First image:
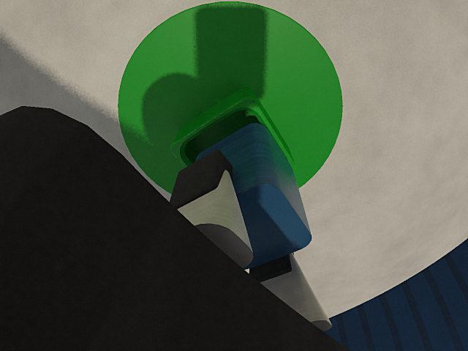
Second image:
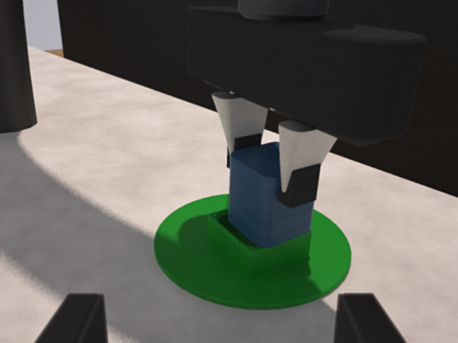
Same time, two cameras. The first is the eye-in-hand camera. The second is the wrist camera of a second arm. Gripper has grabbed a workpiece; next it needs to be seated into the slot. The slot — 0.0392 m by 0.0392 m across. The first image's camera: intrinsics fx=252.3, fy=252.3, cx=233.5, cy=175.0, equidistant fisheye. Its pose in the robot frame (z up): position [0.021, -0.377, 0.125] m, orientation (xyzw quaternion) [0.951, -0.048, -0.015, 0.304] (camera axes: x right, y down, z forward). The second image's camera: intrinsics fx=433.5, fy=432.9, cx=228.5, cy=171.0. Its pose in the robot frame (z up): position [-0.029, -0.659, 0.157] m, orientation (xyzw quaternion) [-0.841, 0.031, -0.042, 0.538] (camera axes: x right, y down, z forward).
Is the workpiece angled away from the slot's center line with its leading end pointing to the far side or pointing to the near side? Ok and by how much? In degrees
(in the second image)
far side, 2 degrees
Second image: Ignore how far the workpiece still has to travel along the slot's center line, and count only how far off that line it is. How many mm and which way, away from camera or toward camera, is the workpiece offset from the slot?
3.4 mm toward the camera.
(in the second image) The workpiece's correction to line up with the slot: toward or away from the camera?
Away
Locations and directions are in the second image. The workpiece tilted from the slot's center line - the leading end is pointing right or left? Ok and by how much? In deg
0 degrees
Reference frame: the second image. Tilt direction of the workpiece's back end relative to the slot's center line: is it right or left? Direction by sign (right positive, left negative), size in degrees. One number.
0
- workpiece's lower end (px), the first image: [245, 167]
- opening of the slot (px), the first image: [234, 159]
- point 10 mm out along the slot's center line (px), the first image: [235, 171]
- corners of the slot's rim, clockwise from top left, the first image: [177, 149], [248, 105], [289, 169], [224, 202]
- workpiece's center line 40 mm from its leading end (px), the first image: [249, 230]
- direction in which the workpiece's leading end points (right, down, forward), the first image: [0.01, -0.60, 0.80]
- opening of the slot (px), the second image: [259, 221]
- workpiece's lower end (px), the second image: [268, 224]
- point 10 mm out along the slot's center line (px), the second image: [260, 206]
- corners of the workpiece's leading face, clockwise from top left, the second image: [223, 217], [274, 201], [315, 230], [262, 251]
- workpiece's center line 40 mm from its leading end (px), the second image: [274, 162]
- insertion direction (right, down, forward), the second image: [-0.04, 0.91, 0.42]
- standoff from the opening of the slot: 0.8 mm
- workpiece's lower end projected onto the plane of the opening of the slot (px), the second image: [268, 225]
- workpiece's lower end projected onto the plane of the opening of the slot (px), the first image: [245, 166]
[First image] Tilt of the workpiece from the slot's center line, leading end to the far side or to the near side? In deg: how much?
near side, 1 degree
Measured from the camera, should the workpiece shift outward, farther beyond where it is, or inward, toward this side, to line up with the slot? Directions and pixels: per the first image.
Inward
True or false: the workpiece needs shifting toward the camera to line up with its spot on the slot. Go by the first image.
True
